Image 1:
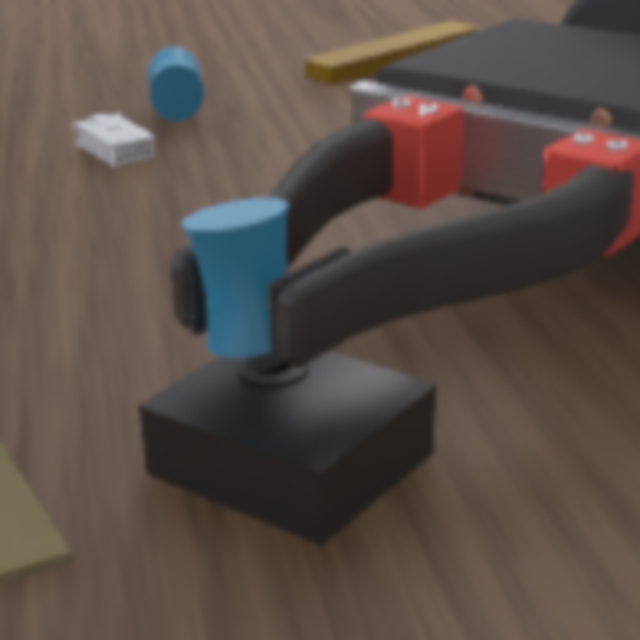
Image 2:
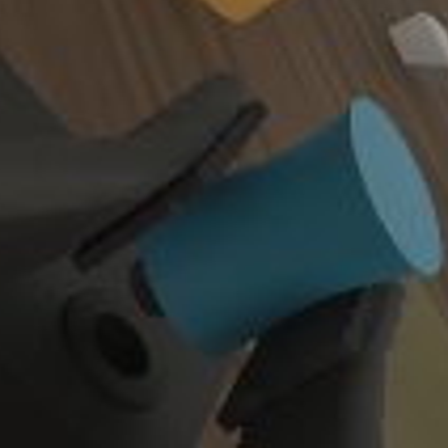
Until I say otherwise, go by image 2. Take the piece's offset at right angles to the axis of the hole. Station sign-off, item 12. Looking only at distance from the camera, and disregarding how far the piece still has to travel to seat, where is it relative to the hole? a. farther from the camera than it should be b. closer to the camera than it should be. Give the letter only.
a
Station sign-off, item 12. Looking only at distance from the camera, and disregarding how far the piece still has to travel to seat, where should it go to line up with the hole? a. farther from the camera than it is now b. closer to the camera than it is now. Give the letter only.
b
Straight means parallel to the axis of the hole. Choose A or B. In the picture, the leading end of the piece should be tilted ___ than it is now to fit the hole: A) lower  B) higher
A
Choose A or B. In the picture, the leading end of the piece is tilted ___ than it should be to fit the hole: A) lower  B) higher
B
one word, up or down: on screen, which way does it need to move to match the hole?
down
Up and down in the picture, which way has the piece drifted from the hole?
Up
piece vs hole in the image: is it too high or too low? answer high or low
high
